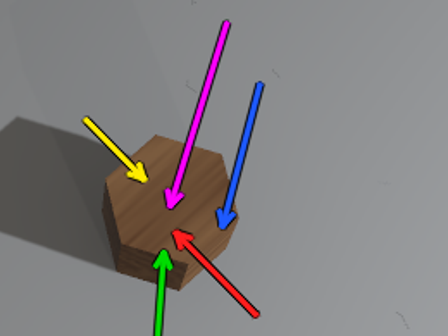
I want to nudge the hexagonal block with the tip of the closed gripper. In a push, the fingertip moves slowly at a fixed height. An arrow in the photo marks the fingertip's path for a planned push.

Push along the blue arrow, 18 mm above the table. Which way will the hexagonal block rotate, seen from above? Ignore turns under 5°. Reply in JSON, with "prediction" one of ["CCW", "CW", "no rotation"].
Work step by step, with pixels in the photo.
The push goes from [259, 84] to [222, 226].
In the photo, it goes mostly down.
The center of mass is at [167, 214].
The push's line passes right of the center of mass.
Pushing down, right of the center of mass, turns it clockwise.
Answer: {"prediction": "CW"}
